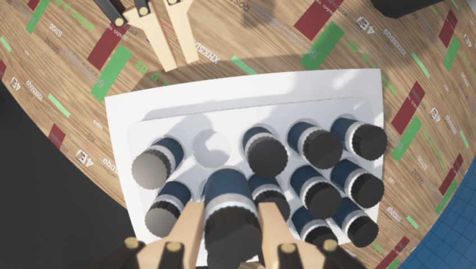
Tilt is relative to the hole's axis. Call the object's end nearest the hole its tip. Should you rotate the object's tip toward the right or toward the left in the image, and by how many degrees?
Toward the right, 5°
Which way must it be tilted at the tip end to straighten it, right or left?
right
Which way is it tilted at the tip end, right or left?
left
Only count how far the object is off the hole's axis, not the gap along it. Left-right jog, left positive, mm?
14 mm
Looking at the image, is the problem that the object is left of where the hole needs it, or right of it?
It's right of it.
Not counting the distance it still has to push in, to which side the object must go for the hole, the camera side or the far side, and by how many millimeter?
To the camera side, 10 mm.
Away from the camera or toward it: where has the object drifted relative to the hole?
Away from it
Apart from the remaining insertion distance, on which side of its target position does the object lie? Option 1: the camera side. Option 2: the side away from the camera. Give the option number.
2
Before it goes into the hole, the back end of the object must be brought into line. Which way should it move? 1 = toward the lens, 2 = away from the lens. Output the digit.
1
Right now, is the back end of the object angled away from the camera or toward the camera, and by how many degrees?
Away from the camera, 5 degrees
